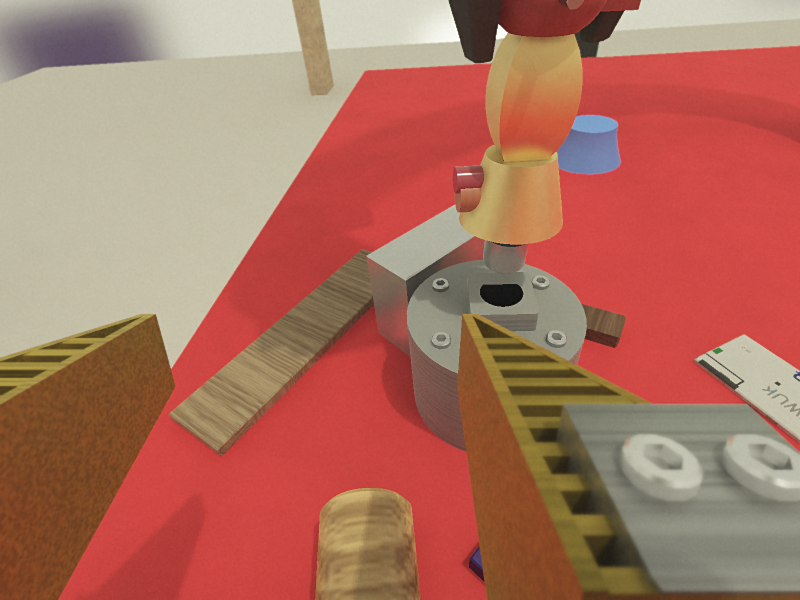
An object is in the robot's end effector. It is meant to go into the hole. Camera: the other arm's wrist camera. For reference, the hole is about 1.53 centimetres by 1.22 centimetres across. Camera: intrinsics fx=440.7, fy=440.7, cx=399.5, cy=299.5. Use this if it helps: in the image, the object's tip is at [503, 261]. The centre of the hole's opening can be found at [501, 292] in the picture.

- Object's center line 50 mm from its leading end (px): [527, 112]
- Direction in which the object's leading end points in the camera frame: [0.02, 0.75, 0.66]
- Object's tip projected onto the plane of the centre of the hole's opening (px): [501, 287]

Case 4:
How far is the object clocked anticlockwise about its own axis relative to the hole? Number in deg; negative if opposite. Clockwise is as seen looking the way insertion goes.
8

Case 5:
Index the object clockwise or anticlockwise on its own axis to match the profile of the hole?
Clockwise

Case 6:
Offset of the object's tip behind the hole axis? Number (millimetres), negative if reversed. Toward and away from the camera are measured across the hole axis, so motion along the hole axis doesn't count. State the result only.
2.8

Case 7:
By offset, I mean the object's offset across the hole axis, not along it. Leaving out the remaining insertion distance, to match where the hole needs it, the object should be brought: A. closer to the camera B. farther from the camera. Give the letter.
A

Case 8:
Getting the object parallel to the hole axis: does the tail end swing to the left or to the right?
Left
